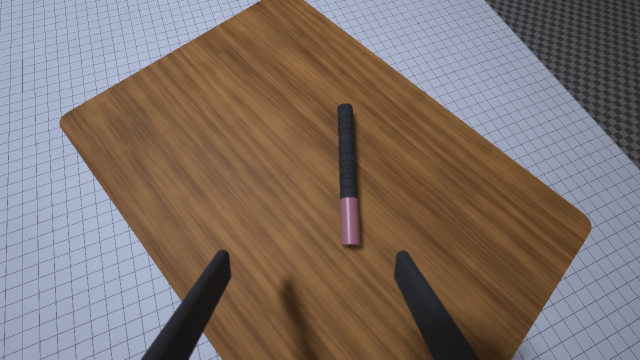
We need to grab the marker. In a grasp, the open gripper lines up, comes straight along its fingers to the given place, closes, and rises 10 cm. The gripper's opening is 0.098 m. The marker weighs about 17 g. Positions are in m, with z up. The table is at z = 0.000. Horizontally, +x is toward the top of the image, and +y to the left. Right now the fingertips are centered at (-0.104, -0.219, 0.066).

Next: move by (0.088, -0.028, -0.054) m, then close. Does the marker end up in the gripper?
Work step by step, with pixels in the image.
Open fingertips: (292, 164) and (395, 165)
Their height above the table: 0.012 m
Way in: clear.
The fingers overlap it by 0.012 m from their tips.
Width at the pads: 0.015 m
Once gripped, the pads press on it about 10° from head-on.
Weight: about 17 g
Center of mass: (347, 169)
The pads can hold that.
Answer: Yes
